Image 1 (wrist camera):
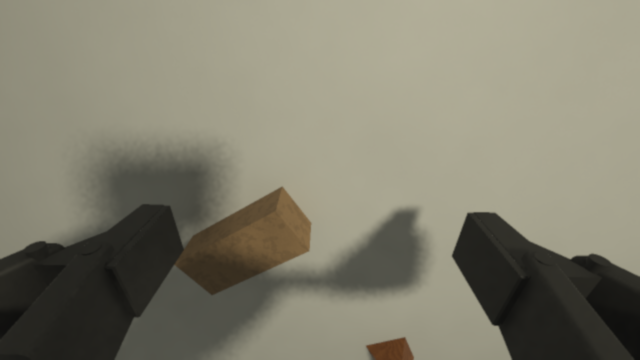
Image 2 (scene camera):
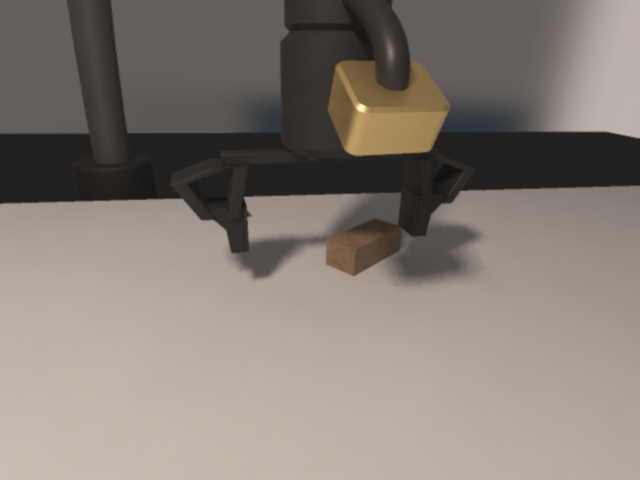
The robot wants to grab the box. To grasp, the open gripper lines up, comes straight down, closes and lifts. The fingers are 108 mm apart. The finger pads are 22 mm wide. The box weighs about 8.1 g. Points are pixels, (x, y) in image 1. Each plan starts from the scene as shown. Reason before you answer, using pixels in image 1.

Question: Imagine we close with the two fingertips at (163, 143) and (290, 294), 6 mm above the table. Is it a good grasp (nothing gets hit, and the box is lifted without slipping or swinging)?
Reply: Way in: clear.
The fingers overlap it by 15 mm from their tips.
Width at the pads: 26 mm
Once gripped, the pads press on it head-on.
Weight: about 8.1 g
Center of mass: (246, 242), 3 mm horizontally from the middle of where it's gripped
The pads can hold that.
Answer: Yes.

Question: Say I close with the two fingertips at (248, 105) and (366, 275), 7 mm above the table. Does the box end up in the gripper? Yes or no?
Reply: Way in: clear.
The fingers overlap it by 14 mm from their tips.
They meet a corner or a slope.
That's too steep for friction to hold.
Answer: No

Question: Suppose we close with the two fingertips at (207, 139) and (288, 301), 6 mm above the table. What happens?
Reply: Way in: clear.
The fingers overlap it by 14 mm from their tips.
Width at the pads: 32 mm
Once gripped, the pads press on it head-on.
Weight: about 8.1 g
Center of mass: (246, 242), 4 mm horizontally from the middle of where it's gripped
The pads can hold that.
Answer: It's held firmly, and lifts cleanly.

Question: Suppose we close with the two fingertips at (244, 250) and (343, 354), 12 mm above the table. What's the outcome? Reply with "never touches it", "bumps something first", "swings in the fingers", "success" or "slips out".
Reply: Way in: a finger hits the box at (255, 252).
Answer: bumps something first

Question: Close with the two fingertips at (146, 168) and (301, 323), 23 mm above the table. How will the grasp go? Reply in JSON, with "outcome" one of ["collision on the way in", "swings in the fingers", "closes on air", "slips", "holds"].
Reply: Way in: clear.
Between the pads: nothing. They close 3 mm short of it.
Answer: {"outcome": "closes on air"}
